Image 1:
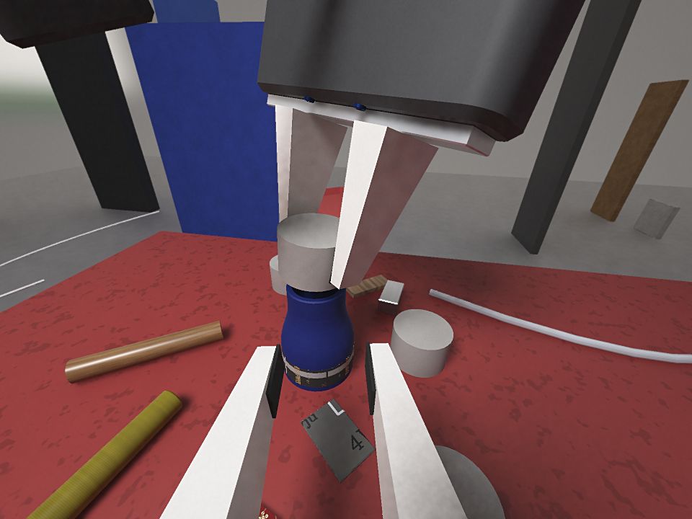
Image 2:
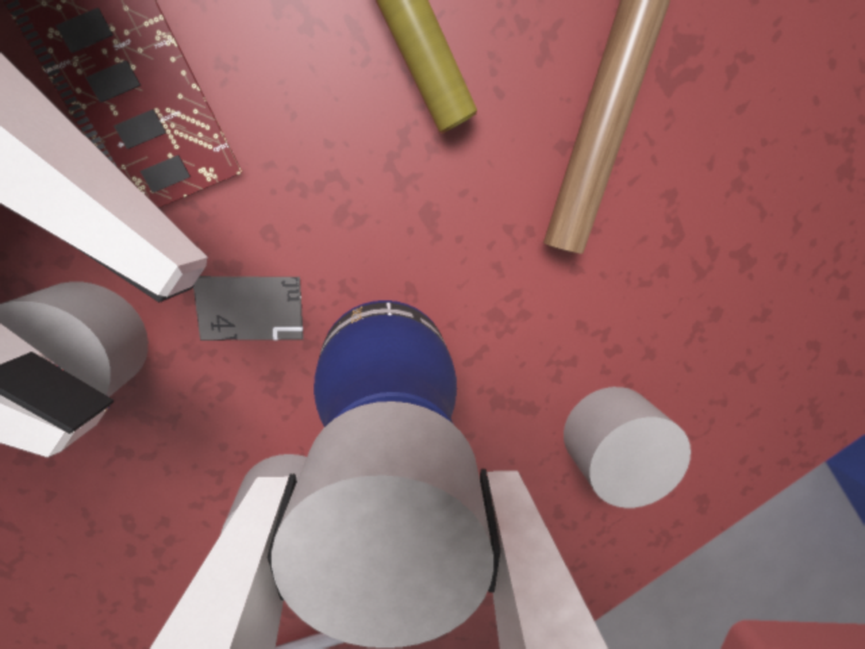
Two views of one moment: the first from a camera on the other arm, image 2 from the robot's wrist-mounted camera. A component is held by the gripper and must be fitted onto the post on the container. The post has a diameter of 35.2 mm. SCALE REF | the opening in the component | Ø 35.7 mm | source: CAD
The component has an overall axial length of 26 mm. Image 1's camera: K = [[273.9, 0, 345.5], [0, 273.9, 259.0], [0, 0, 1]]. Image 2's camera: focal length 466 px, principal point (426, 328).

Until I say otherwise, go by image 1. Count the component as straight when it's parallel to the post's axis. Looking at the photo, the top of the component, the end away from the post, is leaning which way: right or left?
right
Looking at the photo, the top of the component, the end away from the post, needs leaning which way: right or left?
left
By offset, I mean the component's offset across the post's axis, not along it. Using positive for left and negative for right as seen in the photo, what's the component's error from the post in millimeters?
+0.9 mm
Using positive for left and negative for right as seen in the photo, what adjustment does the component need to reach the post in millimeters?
-0.9 mm
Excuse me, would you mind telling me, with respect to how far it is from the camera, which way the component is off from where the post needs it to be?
Too near the camera
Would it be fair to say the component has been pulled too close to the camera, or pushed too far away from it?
pulled
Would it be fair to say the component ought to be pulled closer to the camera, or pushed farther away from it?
pushed
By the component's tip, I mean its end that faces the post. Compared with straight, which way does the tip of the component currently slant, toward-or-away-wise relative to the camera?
Away from the camera
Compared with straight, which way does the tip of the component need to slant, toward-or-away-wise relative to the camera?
Toward the camera
